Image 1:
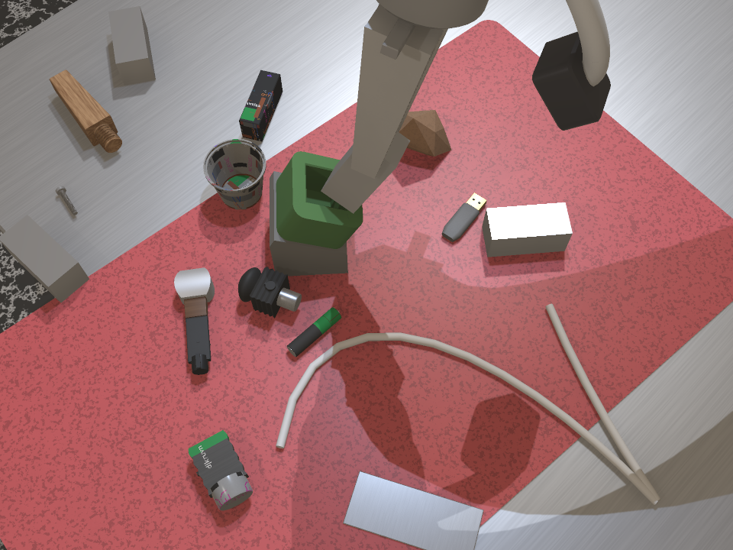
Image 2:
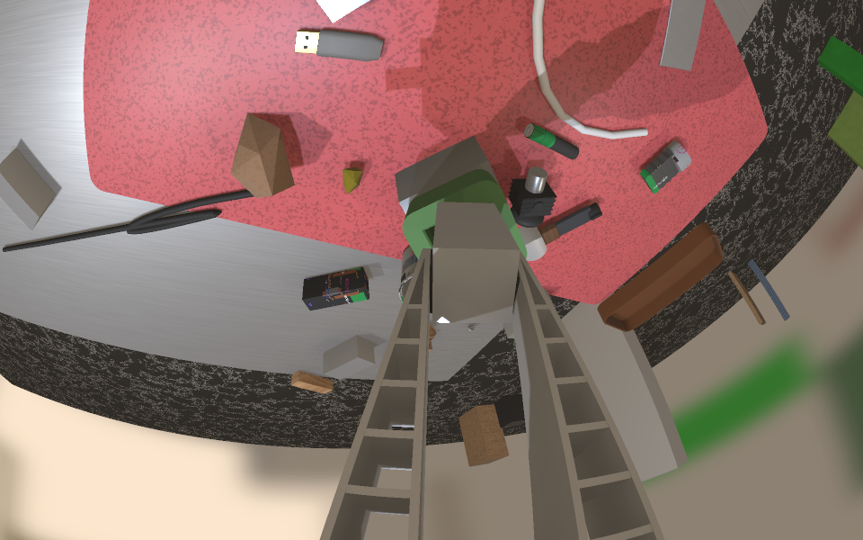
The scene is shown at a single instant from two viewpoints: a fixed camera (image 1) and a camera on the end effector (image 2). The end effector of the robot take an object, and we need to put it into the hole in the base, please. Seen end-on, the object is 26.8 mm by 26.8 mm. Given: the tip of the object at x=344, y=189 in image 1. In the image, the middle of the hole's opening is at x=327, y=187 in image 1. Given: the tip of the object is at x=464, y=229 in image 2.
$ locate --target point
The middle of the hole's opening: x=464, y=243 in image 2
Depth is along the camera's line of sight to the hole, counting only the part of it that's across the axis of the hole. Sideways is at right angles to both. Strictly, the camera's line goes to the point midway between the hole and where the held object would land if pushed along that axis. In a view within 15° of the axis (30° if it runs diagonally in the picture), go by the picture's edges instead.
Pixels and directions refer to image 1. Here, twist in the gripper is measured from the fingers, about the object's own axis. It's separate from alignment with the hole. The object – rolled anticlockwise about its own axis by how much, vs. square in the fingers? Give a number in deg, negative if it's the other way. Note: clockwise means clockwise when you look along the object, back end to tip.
0
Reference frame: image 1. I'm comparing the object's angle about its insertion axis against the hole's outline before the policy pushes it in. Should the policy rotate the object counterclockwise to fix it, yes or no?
Yes.
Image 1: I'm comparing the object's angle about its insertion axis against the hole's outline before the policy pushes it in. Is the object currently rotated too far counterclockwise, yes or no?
No.
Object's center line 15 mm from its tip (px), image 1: x=354, y=178
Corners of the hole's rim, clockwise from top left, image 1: x=306, y=164, x=346, y=173, x=348, y=209, x=307, y=201
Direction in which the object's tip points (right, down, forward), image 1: [-0.46, 0.42, 0.78]
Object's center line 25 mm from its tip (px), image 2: x=468, y=248
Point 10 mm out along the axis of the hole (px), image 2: x=465, y=251
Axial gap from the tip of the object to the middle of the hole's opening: 7.4 mm
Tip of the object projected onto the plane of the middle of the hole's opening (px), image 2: x=463, y=224
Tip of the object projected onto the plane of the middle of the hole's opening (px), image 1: x=340, y=194
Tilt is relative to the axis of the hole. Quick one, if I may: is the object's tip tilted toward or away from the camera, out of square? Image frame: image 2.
Away
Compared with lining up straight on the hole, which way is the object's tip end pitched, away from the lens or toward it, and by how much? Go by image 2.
Away from the lens, 2°
